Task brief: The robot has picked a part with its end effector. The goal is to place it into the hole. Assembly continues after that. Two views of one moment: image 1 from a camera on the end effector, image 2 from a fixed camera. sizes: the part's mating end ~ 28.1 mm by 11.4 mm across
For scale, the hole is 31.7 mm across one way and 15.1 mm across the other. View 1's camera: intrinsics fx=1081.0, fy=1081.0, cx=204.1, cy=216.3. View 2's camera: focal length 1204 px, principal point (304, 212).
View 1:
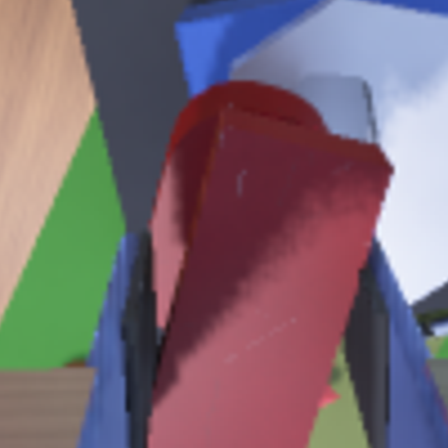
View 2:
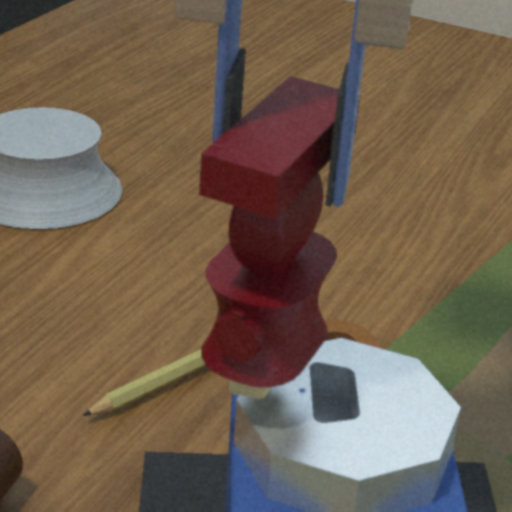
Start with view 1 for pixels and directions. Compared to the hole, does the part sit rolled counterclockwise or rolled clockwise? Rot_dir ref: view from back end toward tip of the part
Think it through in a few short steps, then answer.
Across its tip, its midline runs from (214, 169) to (263, 181)
Matched to the hole, that would run from (213, 180) to (263, 170)
So it's rolled about 26° clockwise
So: Clockwise

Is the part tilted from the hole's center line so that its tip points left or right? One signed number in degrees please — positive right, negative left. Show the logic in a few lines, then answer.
Tip at (238, 175)
50 mm back along its center line: (244, 251)
If it were straight, that would be at (240, 239)
The difference has a component of 4.6 px right
At about 5.93 px/mm, that's 4.6 / 5.93 = 0.8 mm
Its back end leans asin(0.8 / 50) = 1° that way, so its tip points left
So: -1

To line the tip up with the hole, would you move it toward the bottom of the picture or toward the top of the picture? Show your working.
Tip at (238, 175), hole at (343, 141)
Gap along the axis ≈ 7.0 mm
Pushed straight in, it lands at (238, 168)
Its miss has a component of 27.7 px toward the bottom of the picture
Scale that way ≈ 4.5 px/mm
Offset = 27.7 / 4.5 = 6.2 mm
So: Up

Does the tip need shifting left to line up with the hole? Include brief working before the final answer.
Tip at (238, 175), hole at (343, 141)
Gap along the axis ≈ 7.0 mm
Pushed straight in, it lands at (238, 168)
Its miss has a component of 104.5 px left
Scale that way ≈ 4.59 px/mm
Offset = 104.5 / 4.59 = 22.8 mm
So: No

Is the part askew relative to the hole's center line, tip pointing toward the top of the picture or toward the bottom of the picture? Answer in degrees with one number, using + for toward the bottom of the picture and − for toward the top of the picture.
-2
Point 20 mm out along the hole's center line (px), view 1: (353, 159)
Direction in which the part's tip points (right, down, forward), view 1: [0.01, -0.29, 0.96]
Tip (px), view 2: (262, 374)
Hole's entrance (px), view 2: (334, 392)
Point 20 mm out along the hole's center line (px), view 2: (340, 341)
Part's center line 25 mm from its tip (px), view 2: (268, 310)
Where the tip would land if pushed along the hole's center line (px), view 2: (261, 391)

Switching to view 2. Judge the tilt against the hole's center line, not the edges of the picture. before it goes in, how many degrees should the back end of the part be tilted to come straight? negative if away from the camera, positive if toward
-2°

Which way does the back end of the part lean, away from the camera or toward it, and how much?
Toward the camera, 2 degrees.
